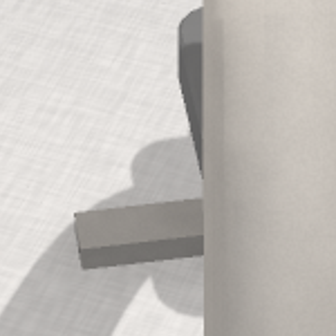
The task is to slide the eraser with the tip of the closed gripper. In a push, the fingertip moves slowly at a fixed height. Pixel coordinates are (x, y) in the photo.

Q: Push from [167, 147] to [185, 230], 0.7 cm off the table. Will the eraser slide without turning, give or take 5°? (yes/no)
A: no
